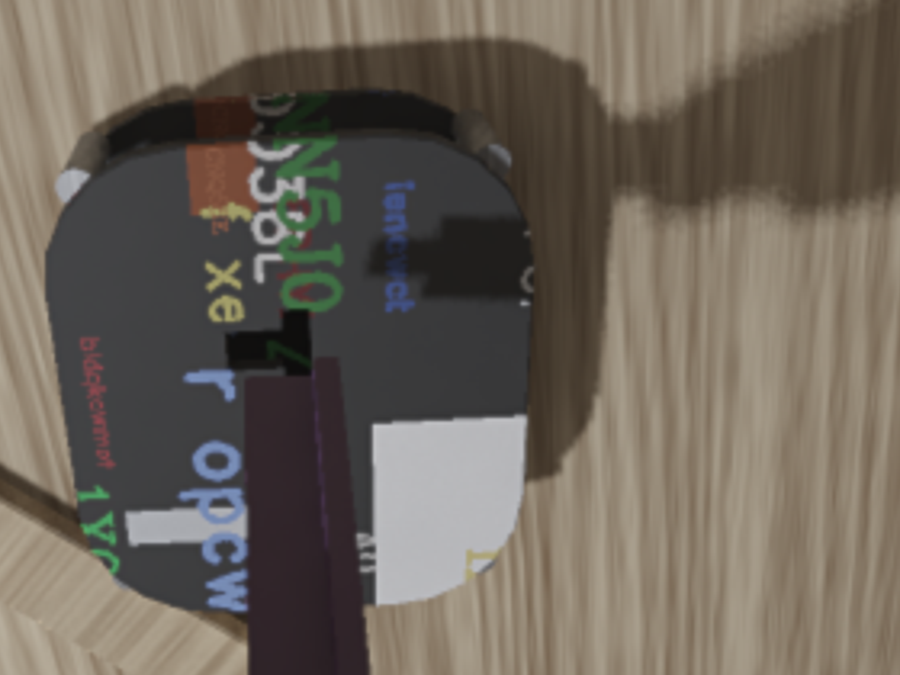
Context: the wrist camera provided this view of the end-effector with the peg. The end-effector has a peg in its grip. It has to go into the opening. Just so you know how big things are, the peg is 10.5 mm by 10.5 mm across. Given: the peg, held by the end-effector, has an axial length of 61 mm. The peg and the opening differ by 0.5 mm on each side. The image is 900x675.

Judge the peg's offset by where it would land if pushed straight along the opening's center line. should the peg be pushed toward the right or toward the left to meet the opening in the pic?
toward the left

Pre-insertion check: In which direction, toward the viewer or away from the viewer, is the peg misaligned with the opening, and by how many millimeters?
Toward the viewer, 6.6 mm

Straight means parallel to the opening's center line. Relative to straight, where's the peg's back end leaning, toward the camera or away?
It's leaning away from the camera.

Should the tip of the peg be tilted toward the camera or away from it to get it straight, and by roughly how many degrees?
Away from the camera, 16°
